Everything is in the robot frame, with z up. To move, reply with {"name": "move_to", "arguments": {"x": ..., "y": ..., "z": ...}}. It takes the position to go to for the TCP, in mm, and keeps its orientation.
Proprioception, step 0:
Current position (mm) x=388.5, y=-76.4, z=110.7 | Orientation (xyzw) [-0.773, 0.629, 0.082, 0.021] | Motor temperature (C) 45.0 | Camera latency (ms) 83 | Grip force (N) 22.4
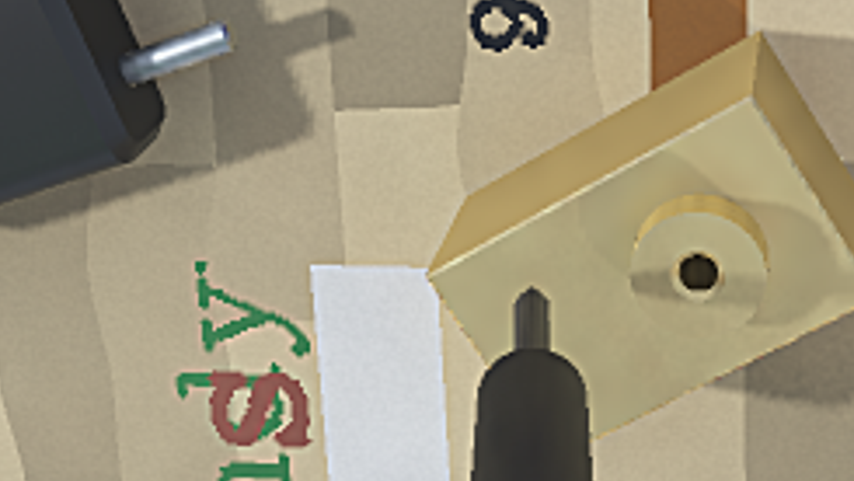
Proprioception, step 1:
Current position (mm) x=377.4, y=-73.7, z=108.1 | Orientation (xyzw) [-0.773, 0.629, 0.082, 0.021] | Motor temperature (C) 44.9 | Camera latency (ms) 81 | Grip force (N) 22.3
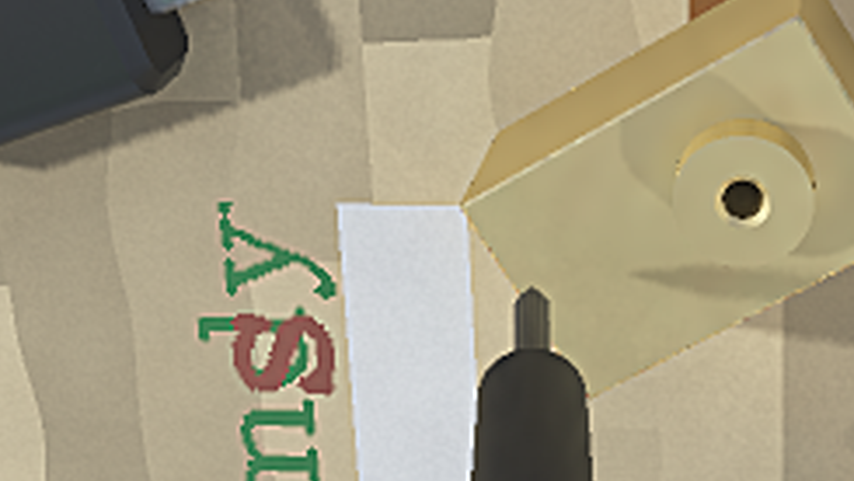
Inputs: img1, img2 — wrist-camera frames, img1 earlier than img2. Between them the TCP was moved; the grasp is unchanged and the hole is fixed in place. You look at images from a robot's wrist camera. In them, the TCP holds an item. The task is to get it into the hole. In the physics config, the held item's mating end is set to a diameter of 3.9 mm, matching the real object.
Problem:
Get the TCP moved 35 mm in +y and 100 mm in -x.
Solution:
{"name": "move_to", "arguments": {"x": 277.4, "y": -38.7, "z": 108.1}}
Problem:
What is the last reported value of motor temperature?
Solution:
44.9 C
